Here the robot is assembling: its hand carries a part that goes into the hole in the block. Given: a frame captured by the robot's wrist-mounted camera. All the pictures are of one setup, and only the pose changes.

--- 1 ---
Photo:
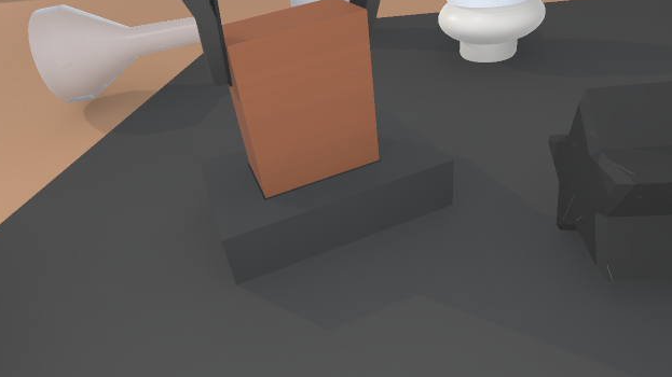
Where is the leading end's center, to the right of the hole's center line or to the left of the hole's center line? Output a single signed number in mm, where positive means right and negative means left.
0.0
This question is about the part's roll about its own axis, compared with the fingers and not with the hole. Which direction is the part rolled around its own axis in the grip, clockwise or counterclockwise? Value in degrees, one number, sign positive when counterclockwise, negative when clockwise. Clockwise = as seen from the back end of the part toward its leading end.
0
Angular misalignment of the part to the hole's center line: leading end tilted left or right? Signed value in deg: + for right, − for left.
0
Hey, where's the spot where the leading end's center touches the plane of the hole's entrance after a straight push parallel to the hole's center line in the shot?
x=311, y=162
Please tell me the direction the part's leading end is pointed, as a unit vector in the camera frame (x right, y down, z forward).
[0.17, 0.84, 0.51]

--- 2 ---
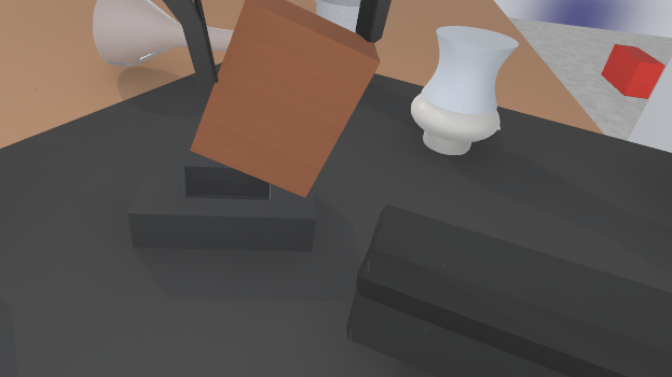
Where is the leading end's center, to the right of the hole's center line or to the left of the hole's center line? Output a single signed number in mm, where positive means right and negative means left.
7.7
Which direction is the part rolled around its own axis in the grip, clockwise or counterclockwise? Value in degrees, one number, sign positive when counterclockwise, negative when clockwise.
-26
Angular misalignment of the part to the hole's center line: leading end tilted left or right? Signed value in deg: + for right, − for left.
-19
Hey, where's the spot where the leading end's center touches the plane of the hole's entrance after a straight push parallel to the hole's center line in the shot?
x=251, y=238
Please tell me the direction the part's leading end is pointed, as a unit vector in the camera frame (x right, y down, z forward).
[-0.40, 0.79, 0.45]

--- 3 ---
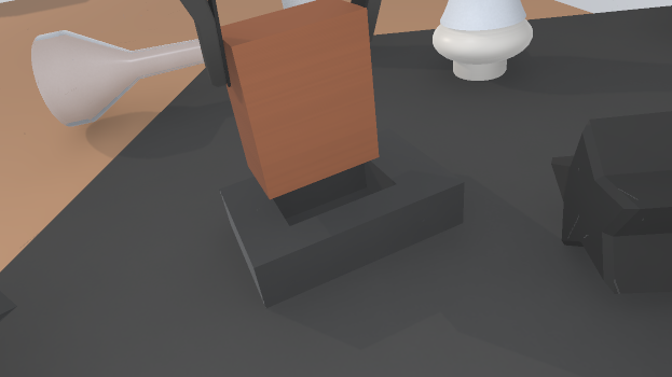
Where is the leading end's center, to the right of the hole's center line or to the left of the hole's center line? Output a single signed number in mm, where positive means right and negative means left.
-3.4
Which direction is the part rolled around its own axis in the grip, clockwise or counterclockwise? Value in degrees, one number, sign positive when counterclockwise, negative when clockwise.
4
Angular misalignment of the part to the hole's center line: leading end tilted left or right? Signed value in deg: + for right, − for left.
0
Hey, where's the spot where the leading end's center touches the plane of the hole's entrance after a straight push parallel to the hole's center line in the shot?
x=317, y=192
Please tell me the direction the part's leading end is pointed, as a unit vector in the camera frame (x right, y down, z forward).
[0.17, 0.84, 0.51]

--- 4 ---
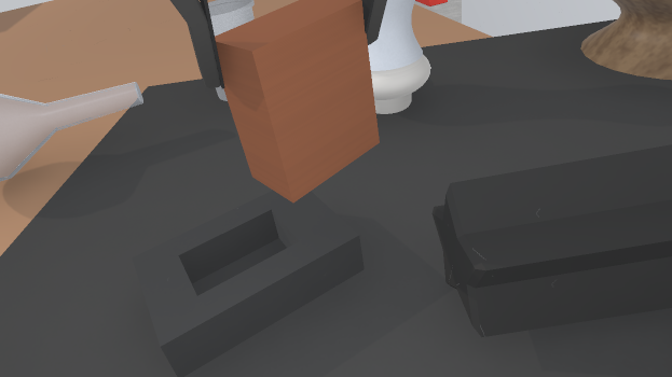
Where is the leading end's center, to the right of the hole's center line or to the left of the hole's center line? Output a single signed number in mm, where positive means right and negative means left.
24.8
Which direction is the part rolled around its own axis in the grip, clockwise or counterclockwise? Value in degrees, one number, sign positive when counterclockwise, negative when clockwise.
21
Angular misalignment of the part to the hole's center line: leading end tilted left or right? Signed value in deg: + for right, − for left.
2
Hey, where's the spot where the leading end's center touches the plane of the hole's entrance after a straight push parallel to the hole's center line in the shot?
x=328, y=226
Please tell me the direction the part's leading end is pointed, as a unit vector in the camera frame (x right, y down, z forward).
[0.20, 0.82, 0.53]

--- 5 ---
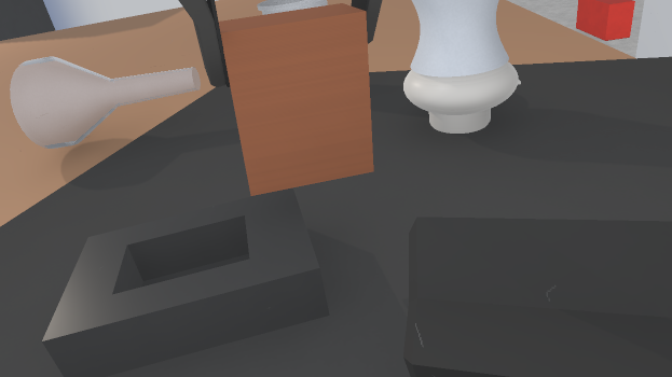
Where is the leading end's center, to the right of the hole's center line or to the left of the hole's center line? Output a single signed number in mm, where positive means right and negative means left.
31.6
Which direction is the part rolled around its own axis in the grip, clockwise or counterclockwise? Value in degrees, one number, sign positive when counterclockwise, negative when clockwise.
-7
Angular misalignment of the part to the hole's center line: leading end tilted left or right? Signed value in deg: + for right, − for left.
-4
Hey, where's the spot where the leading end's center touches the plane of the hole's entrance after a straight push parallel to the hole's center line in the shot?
x=312, y=200
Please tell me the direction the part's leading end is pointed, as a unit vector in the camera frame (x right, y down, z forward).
[0.12, 0.90, 0.42]

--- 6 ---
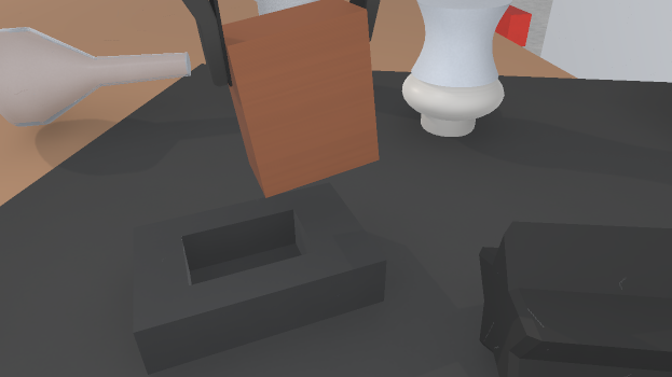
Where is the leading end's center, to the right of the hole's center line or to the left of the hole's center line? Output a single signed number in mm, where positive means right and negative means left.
17.1
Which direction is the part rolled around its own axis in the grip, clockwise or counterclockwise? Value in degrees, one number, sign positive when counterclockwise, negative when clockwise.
0
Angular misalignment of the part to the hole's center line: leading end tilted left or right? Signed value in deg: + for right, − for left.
7
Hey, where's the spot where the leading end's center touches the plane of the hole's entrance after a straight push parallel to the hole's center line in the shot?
x=313, y=210
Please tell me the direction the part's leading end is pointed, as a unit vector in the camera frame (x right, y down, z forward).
[0.17, 0.84, 0.51]

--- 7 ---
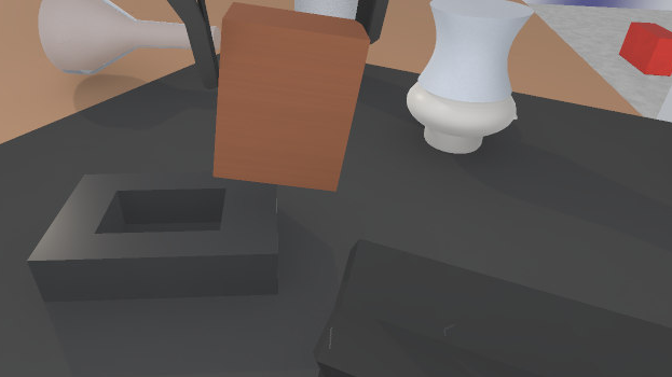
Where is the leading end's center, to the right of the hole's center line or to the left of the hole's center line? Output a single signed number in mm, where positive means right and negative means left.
27.5
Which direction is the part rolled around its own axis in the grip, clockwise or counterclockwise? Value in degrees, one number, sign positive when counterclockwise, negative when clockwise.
-19
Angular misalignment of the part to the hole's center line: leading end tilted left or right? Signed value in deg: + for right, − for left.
-8
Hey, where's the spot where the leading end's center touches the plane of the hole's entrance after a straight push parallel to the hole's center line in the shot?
x=277, y=204
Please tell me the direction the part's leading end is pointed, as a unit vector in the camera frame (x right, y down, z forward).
[-0.14, 0.86, 0.49]

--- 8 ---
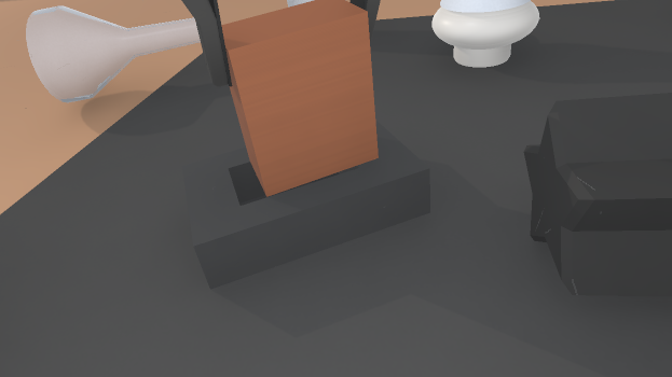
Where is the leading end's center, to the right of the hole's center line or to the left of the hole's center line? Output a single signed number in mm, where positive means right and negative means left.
5.4
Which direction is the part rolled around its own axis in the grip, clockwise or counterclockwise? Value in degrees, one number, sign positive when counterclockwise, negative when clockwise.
0
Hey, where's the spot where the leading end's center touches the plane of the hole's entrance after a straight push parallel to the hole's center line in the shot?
x=312, y=161
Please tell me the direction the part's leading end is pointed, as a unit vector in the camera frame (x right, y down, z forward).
[0.16, 0.82, 0.55]
